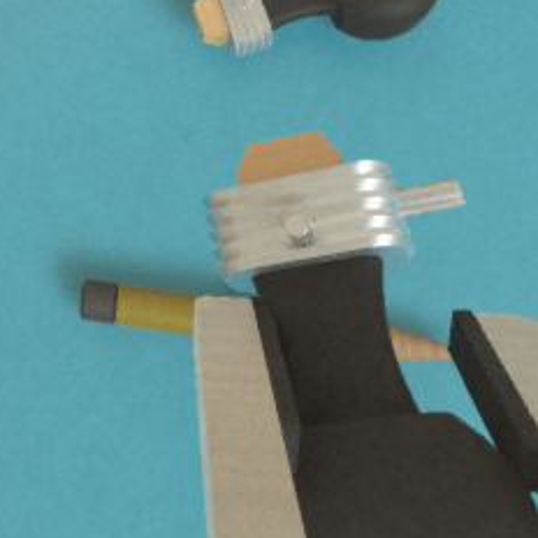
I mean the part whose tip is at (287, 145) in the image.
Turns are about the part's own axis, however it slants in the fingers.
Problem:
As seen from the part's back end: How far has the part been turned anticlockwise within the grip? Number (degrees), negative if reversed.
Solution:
20
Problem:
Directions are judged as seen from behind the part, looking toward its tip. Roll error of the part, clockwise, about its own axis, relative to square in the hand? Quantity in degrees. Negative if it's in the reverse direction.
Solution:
-20
